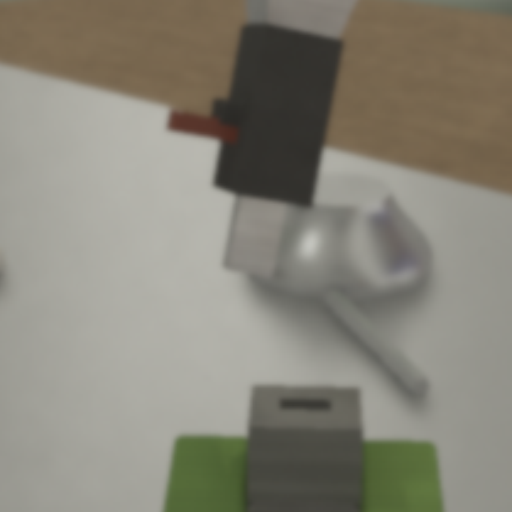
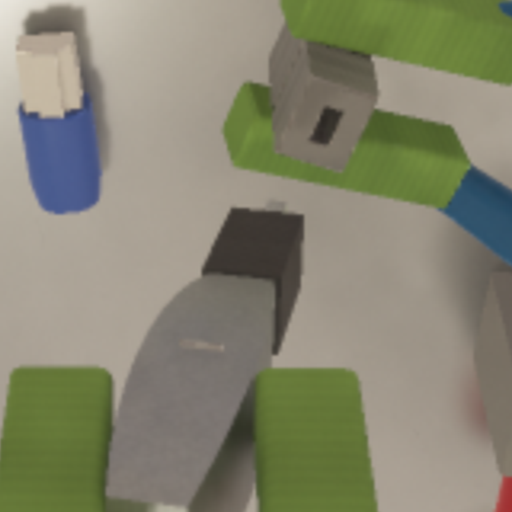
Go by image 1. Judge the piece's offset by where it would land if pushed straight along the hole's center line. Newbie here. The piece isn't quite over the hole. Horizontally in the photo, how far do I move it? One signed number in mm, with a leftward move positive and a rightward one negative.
-6.3 mm
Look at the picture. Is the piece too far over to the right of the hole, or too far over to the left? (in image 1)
left
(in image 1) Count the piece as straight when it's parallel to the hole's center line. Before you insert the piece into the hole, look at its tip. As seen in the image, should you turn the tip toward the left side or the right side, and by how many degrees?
The right side, 10 degrees
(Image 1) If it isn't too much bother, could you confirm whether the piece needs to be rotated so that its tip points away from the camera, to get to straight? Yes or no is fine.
Yes
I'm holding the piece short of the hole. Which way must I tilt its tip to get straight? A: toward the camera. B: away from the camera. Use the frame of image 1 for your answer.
B
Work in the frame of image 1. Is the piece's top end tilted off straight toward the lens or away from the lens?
Away from the lens, 15 degrees.
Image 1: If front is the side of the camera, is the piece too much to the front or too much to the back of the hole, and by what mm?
Too much to the back, 4.6 mm.
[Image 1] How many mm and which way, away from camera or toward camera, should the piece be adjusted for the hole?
4.6 mm toward the camera.
